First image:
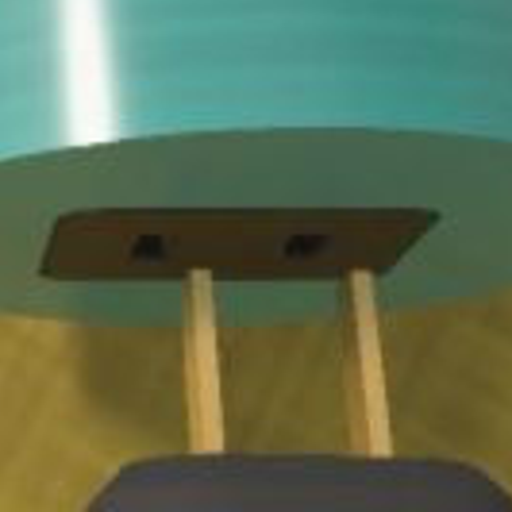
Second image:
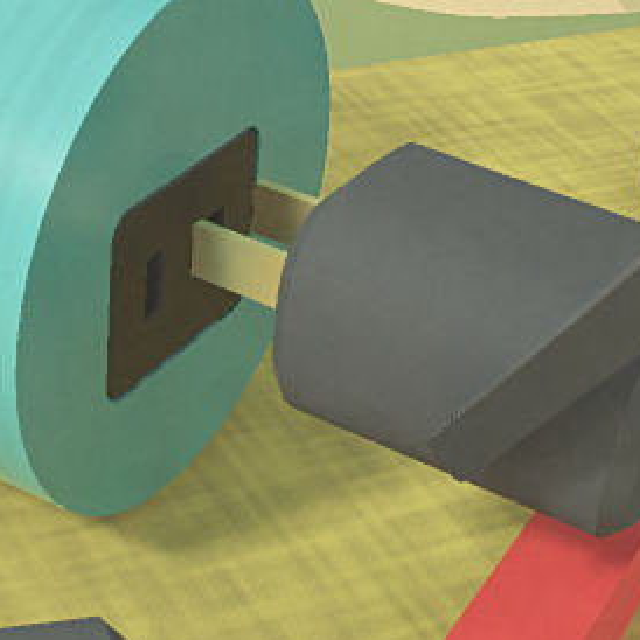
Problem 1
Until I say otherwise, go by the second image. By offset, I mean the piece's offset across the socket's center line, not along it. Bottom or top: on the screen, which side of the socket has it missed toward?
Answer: top
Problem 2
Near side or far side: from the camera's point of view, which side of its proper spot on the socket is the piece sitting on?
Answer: Near side
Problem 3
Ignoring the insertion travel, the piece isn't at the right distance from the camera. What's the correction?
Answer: Move it farther from the camera.
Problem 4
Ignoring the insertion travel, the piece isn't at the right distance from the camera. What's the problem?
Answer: It's too close to the camera.
